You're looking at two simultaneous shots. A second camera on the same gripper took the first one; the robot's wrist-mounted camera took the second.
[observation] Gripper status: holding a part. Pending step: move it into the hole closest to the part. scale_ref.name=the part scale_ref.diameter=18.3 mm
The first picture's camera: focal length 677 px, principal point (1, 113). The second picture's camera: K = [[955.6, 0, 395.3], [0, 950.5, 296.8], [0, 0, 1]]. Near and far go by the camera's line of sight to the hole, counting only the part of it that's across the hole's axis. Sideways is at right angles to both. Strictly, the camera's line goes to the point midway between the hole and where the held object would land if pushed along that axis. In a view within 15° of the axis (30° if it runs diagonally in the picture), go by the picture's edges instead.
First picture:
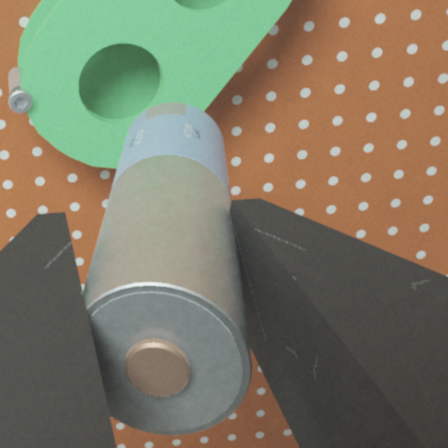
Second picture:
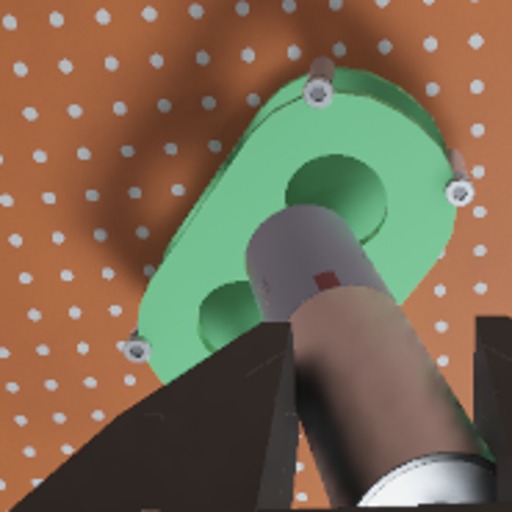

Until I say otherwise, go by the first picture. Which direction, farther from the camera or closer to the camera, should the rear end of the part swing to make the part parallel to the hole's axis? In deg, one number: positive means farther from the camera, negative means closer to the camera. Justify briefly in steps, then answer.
Tip at (173, 147)
50 mm back along its center line: (163, 286)
If it were straight, that would be at (275, 311)
The difference has a component of 62.7 px closer to the camera
At about 6.82 px/mm, that's 62.7 / 6.82 = 9.2 mm
Its rear end leans asin(9.2 / 50) = 11° that way, so its tip points farther from the camera
So: +11

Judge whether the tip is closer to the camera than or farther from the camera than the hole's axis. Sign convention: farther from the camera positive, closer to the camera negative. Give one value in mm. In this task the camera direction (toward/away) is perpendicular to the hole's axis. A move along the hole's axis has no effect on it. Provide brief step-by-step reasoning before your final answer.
The first picture: tip at (173, 147), hole at (120, 84)
The second picture: tip at (301, 256), hole at (335, 204)
Let g be the gap along the axis, d the offset away from the first picture's camera, and s the offset to the right in the first picture
s ≈ 2.7 mm
In the first picture it looks 15.4 mm out along the axis: 0.36 g + 0.93 d - 0.02 s = 15.4
In the second picture it looks 8.8 mm out along the axis: 0.34 g - 0.76 d + 0.55 s = 8.8
Solving: g = 31.4 mm, d = 4.4 mm
So: +4.4

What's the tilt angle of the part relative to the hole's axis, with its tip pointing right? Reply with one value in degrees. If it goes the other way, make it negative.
+12
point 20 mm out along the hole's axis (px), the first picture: (138, 114)
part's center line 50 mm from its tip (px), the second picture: (390, 439)
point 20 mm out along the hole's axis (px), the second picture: (332, 243)
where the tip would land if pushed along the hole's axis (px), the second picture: (311, 191)
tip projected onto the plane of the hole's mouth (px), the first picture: (140, 94)

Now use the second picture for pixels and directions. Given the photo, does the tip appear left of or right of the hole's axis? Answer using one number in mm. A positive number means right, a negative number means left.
-4.9

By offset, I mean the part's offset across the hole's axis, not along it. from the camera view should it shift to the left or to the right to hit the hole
to the right
